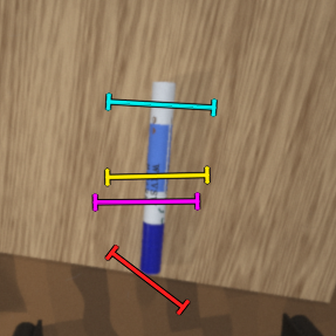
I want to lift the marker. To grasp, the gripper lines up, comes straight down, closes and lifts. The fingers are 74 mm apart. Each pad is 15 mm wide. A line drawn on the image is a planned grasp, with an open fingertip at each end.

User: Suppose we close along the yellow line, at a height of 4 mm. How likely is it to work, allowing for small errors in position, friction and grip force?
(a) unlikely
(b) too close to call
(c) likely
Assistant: c
